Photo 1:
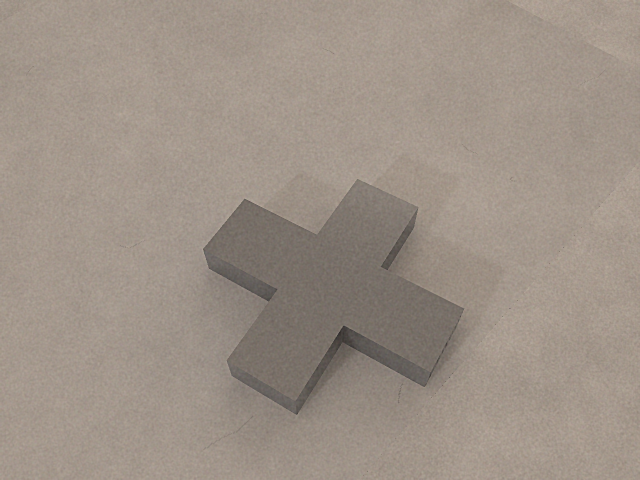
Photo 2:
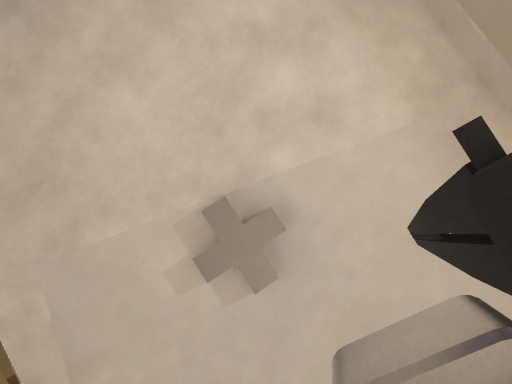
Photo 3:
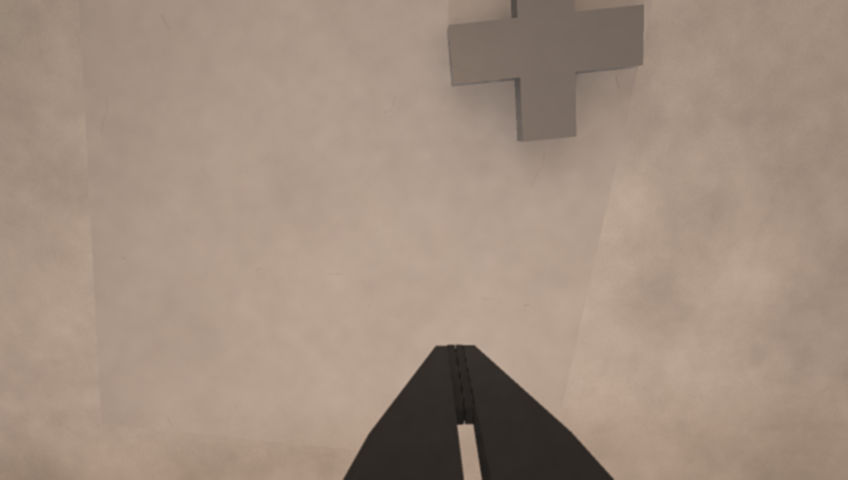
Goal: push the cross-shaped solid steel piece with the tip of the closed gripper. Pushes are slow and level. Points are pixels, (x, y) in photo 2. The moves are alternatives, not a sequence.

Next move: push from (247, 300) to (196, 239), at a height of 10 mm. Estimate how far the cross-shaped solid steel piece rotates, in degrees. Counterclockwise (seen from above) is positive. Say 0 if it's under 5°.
-45

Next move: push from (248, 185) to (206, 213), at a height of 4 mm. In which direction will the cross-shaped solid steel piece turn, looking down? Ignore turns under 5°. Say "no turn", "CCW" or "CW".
CCW

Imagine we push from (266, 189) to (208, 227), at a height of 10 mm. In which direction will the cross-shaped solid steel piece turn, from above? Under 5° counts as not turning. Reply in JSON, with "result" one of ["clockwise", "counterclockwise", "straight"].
{"result": "counterclockwise"}

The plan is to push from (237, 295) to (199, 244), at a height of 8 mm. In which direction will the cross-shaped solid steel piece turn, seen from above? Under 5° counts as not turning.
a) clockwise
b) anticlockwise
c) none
a

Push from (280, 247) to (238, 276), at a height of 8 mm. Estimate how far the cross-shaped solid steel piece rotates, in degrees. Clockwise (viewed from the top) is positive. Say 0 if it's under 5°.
34

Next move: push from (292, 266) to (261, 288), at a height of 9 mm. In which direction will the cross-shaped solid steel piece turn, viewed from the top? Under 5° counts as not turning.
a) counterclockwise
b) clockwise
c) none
b

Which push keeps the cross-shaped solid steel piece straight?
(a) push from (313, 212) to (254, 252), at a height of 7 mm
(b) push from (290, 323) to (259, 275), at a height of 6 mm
(b)

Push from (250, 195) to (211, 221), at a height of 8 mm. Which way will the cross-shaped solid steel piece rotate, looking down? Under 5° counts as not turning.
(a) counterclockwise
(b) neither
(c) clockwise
a

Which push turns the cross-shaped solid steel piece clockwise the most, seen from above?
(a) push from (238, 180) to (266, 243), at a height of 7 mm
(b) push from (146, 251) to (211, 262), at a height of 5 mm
(a)

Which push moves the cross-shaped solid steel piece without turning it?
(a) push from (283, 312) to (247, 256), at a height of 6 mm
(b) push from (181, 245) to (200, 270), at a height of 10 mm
(a)
